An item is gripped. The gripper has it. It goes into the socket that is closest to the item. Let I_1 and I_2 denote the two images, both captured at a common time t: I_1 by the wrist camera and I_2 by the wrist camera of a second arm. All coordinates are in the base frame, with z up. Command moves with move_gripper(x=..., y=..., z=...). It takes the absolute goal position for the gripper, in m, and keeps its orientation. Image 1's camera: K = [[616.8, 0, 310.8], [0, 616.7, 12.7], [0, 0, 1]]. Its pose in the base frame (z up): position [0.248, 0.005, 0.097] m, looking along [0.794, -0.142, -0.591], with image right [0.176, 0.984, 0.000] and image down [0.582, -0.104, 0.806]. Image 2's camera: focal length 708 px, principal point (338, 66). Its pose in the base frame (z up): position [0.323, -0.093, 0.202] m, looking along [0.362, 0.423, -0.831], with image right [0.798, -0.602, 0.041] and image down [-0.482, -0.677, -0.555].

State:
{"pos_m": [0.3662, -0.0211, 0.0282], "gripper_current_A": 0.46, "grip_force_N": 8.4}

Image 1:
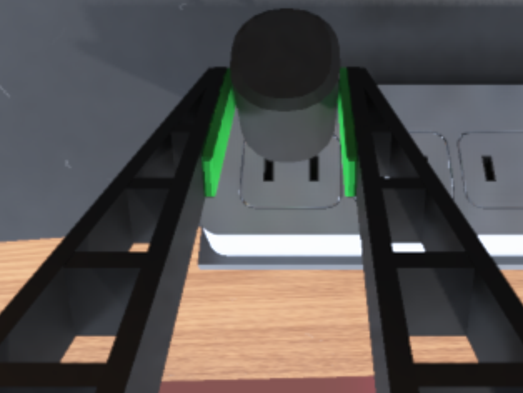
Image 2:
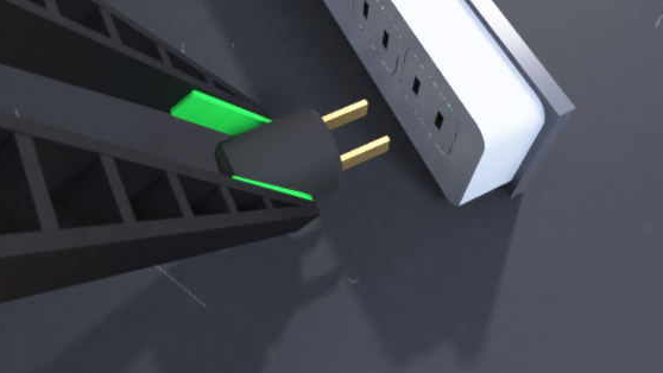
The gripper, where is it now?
[0.3662, -0.0211, 0.0282]
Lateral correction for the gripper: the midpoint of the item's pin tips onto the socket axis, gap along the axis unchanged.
move_gripper(x=0.3662, y=-0.0212, z=0.0283)
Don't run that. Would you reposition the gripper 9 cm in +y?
move_gripper(x=0.3662, y=0.0689, z=0.0282)
